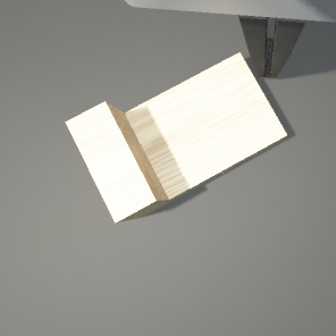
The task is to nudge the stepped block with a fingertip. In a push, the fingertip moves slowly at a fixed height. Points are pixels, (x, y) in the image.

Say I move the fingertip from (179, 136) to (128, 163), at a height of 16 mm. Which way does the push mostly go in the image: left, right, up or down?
left

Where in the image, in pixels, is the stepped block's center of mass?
(169, 143)

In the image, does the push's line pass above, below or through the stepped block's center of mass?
Through it

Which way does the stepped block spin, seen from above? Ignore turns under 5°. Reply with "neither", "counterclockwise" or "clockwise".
neither
